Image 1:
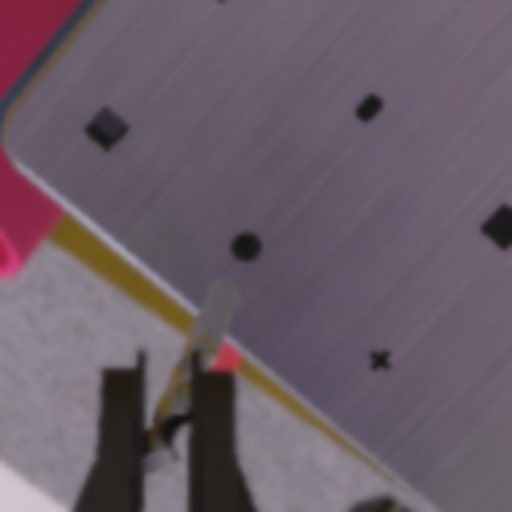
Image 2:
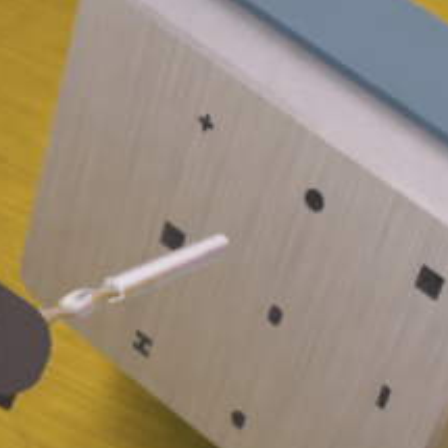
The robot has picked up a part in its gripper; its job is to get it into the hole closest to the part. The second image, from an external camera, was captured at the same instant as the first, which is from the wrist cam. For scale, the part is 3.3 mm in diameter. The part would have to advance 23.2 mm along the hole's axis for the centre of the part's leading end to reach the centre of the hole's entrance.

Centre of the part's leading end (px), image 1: (225, 292)
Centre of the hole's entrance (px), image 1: (246, 246)
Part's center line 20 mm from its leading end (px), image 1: (202, 348)
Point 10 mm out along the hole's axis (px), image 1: (250, 265)
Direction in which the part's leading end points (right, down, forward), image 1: [0.15, -0.27, 0.95]
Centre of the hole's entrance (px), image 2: (314, 200)
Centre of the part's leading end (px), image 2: (220, 244)
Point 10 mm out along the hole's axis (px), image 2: (268, 219)
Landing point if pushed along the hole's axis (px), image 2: (331, 198)
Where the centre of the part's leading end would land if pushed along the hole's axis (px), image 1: (219, 246)
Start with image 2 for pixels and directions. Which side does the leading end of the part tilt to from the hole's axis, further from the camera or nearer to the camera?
Further
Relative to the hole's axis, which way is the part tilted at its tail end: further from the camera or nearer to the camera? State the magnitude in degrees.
Nearer, 8.1°
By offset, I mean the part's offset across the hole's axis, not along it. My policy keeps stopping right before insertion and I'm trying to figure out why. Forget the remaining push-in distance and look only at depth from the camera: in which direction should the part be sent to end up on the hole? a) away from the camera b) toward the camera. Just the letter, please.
a
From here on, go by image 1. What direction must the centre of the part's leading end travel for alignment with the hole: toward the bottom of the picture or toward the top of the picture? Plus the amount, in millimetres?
Down, 0.1 mm
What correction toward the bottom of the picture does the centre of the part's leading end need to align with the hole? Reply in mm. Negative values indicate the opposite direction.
0.1
